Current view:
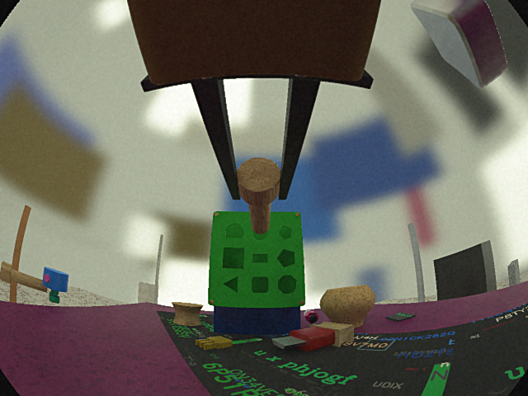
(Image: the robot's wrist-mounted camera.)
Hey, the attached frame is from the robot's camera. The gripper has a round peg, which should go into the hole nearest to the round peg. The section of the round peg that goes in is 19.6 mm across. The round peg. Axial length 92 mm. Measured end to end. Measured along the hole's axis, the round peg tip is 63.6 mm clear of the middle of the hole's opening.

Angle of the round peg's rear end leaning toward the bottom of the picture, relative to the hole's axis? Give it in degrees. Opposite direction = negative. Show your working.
Tip at [260, 225]
50 mm back along its center line: [259, 203]
If it were straight, that would be at [260, 208]
The difference has a component of 4.9 px toward the top of the picture
At about 1.06 px/mm, that's 4.9 / 1.06 = 4.6 mm
Its rear end leans asin(4.6 / 50) = 5° that way, so its tip points toward the bottom of the picture
Final answer: -5
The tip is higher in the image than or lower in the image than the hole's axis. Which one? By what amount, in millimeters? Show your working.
Tip at [260, 225], hole at [260, 232]
Gap along the axis ≈ 63.6 mm
Pushed straight in, it lands at [260, 239]
Its miss has a component of 6.6 px toward the bottom of the picture
Scale that way ≈ 0.68 px/mm
Offset = 6.6 / 0.68 = 9.7 mm
Final answer: lower, 9.7 mm
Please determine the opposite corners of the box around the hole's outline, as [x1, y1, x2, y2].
[252, 225, 267, 240]
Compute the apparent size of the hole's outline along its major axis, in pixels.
15 px
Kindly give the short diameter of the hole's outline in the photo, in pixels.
14 px
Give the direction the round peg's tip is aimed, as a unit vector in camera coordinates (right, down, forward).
[0.00, 0.52, 0.86]
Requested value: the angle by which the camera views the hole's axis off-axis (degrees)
16°
